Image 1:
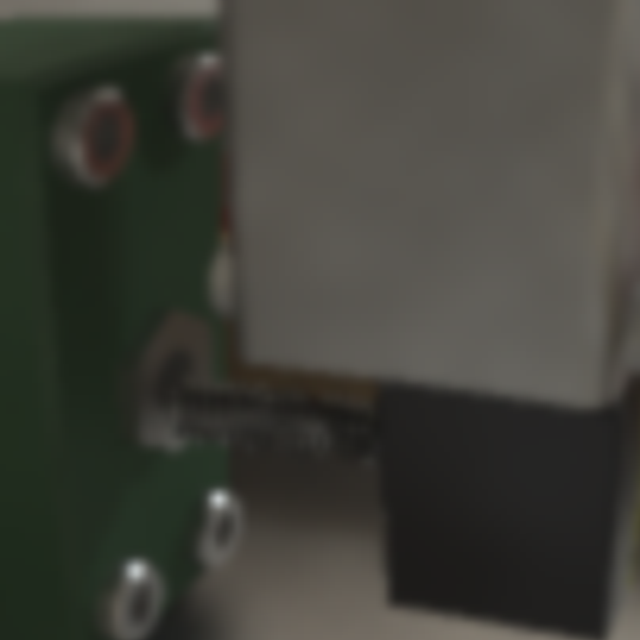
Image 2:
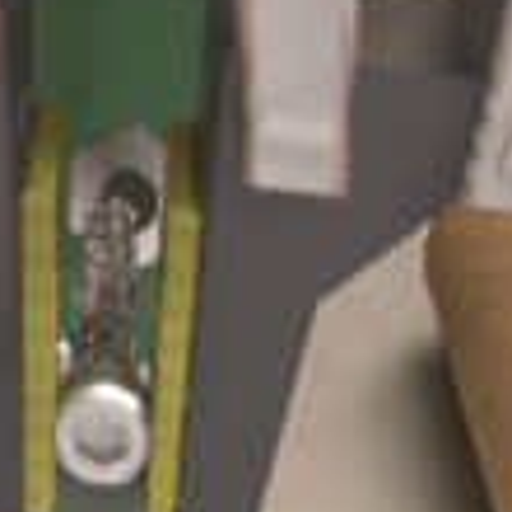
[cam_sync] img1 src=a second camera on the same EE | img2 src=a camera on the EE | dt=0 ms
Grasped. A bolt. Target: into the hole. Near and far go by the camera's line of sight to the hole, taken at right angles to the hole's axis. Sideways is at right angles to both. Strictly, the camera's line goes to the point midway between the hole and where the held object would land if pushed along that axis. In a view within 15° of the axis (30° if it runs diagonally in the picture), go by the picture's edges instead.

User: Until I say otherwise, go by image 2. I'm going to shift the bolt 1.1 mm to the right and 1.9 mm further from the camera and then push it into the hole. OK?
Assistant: No. That move goes the wrong way. Tilt the bolt's rear end 5° to the left, pivoting on its tip. Move the bolt 1.1 mm to the right and 1.9 mm nearer to the camera. Then push it straight in.
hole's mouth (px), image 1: x=175, y=380
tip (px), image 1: x=181, y=409
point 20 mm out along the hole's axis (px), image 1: x=411, y=418
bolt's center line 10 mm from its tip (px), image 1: x=301, y=422
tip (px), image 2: x=110, y=224
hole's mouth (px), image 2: x=129, y=201
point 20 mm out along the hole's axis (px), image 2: x=104, y=304
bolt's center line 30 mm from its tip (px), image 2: x=103, y=398
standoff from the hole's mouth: 1.4 mm
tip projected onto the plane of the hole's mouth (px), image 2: x=112, y=218
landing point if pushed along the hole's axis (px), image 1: x=166, y=407
